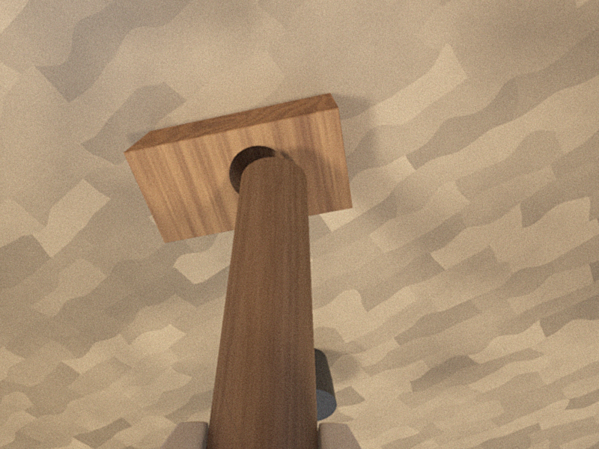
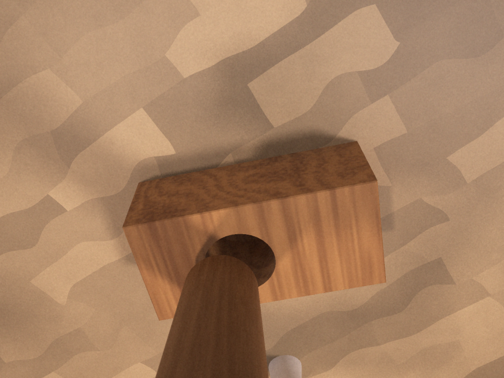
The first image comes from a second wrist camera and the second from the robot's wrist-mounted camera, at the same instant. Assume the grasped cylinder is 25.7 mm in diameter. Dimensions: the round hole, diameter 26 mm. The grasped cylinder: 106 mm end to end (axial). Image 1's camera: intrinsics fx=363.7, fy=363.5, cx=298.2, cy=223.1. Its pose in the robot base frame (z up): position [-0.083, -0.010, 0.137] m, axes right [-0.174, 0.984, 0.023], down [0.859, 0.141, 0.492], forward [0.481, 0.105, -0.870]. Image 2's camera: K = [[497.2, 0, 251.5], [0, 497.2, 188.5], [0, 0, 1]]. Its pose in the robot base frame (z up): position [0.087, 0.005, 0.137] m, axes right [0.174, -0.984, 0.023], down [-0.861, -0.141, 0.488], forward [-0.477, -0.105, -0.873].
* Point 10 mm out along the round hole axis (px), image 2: (240, 281)
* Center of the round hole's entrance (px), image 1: (259, 175)
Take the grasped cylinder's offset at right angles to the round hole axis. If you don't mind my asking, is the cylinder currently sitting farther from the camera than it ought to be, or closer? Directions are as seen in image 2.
farther
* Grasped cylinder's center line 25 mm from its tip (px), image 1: (272, 228)
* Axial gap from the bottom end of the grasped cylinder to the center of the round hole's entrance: 10.8 mm
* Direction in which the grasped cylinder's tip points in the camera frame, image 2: [-0.03, -0.16, 0.99]
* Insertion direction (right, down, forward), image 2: [-0.02, -0.49, 0.87]
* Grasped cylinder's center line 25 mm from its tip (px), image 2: (218, 319)
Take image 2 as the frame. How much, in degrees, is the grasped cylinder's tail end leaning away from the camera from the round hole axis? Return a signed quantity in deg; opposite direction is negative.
-20
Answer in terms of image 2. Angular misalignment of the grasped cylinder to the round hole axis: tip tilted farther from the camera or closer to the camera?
Farther
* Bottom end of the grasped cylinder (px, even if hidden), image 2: (221, 289)
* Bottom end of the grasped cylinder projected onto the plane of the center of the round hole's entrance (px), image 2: (222, 269)
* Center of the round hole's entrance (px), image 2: (240, 263)
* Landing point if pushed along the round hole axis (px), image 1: (275, 169)
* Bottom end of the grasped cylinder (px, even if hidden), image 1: (274, 179)
